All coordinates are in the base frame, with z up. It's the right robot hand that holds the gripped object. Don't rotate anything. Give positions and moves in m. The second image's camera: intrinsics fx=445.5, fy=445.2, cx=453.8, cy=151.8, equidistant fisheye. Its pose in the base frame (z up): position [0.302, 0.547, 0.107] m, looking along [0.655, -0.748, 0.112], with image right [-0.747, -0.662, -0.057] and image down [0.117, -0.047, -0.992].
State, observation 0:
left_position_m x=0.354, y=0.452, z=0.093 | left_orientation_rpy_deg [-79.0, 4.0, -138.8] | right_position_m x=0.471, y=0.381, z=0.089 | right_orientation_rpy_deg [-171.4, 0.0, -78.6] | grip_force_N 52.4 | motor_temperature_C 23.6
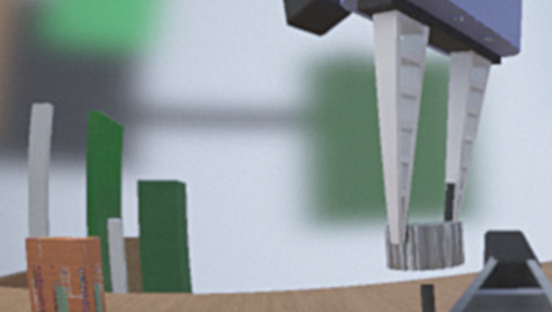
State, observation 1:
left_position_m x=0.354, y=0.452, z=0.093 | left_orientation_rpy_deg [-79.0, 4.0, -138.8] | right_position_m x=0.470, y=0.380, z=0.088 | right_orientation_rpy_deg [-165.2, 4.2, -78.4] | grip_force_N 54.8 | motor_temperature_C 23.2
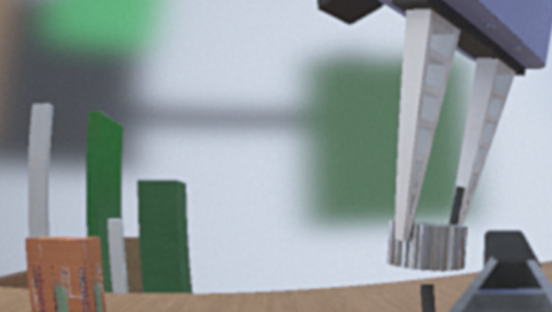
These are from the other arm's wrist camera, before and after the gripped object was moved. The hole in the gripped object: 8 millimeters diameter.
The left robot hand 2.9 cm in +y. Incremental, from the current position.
x=0.000, y=0.029, z=0.000
